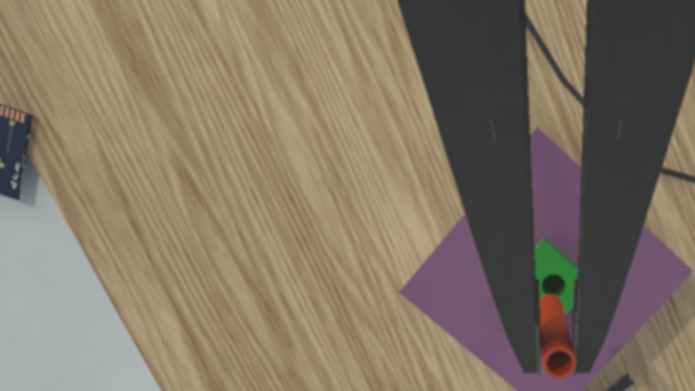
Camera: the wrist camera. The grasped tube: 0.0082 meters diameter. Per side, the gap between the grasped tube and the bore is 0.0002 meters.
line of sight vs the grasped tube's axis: 15°
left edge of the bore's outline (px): [541, 285]
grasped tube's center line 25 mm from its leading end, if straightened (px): [549, 323]
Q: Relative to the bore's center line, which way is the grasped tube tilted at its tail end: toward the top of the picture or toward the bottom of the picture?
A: down
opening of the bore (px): [553, 285]
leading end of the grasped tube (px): [550, 306]
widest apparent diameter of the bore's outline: 24 px
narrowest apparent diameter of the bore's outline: 24 px
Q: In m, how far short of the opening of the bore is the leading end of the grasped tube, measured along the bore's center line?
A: Can't tell exactly when looking along the axis: probably 0.0060 to 0.0310 m. A look from the side would settle it.
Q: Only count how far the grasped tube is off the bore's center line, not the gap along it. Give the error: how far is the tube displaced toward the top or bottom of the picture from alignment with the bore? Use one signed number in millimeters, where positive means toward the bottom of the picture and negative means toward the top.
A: +2.7 mm
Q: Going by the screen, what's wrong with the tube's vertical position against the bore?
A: It's low
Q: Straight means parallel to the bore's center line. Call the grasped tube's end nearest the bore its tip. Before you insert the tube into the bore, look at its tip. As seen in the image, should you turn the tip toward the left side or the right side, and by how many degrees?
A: The right side, 3 degrees
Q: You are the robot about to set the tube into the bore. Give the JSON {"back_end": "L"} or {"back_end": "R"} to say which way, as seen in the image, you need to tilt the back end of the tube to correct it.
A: {"back_end": "L"}
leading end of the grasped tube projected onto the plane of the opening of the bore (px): [550, 293]
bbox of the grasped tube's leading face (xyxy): [537, 294, 562, 319]
